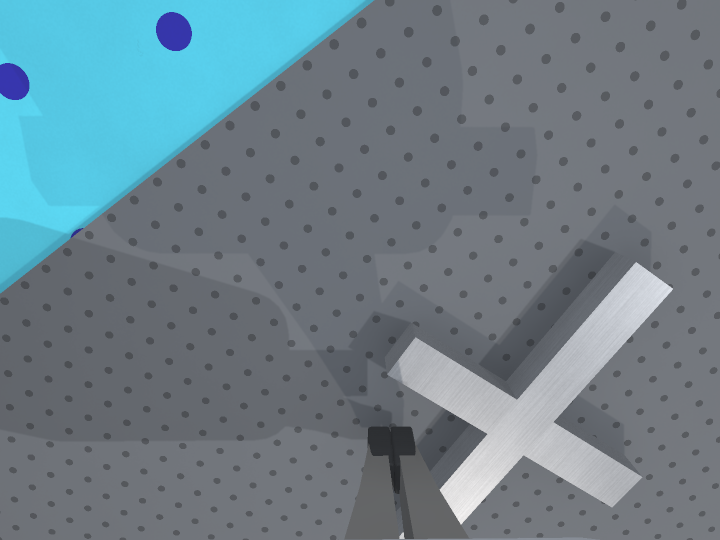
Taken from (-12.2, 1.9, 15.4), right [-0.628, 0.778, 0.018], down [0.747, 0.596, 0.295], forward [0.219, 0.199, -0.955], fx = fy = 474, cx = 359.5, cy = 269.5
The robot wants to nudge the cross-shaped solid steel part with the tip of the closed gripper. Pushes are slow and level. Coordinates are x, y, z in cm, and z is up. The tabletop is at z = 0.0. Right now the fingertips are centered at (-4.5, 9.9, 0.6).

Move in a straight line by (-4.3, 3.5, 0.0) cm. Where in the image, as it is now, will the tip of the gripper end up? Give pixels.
(538, 411)

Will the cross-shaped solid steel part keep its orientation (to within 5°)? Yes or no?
Yes

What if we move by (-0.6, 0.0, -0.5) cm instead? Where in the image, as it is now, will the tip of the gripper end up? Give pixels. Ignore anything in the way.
(398, 421)

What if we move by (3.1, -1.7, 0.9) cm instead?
(300, 488)

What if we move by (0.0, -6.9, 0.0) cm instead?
(233, 333)

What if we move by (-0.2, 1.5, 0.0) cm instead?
(422, 458)

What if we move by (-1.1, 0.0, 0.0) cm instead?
(409, 419)
